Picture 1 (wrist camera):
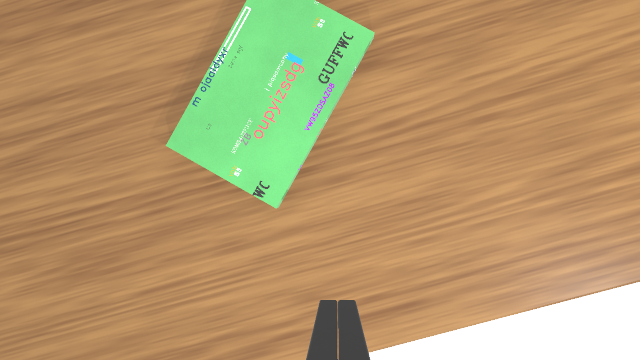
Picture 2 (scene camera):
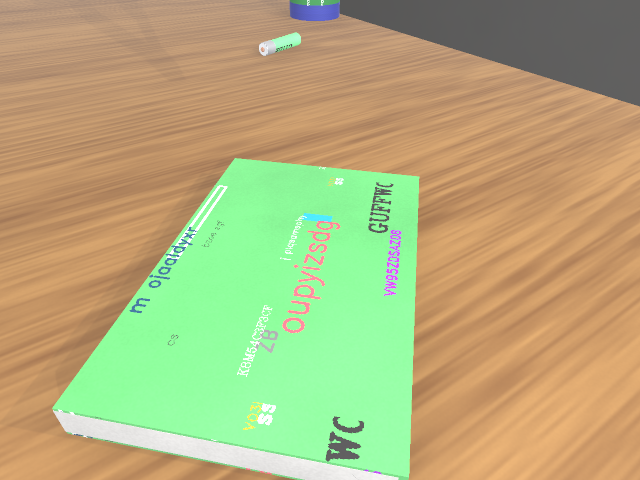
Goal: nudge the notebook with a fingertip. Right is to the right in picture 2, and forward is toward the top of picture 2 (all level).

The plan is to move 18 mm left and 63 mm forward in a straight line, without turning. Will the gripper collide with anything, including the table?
No
